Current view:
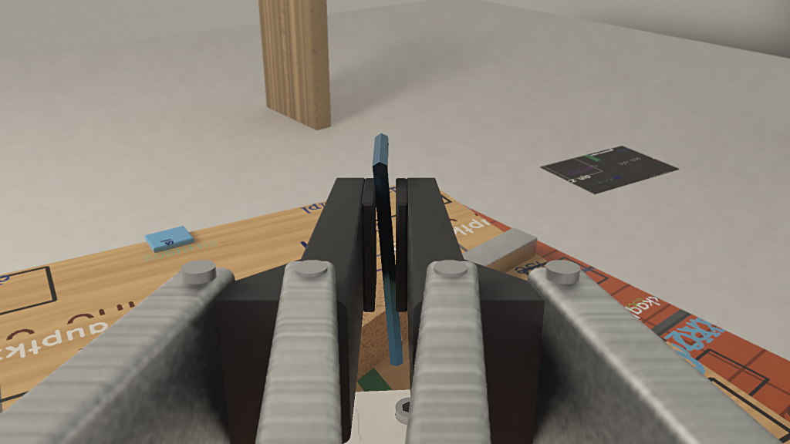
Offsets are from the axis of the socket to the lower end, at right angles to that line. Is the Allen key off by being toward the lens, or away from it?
Away from the lens, 1.0 mm.
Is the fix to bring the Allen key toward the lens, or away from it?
Toward the lens, 1.0 mm.
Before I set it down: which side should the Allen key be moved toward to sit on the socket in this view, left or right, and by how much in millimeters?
Right, 3.2 millimeters
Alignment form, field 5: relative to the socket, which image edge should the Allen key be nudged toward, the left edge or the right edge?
Right edge
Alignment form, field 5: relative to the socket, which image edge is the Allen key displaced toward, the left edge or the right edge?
Left edge
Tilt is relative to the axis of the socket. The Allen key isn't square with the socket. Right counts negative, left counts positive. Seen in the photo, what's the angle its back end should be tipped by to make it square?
-5°
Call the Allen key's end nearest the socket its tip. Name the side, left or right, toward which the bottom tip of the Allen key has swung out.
right
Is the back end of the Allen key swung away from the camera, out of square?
Yes
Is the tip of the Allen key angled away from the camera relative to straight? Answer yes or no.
no
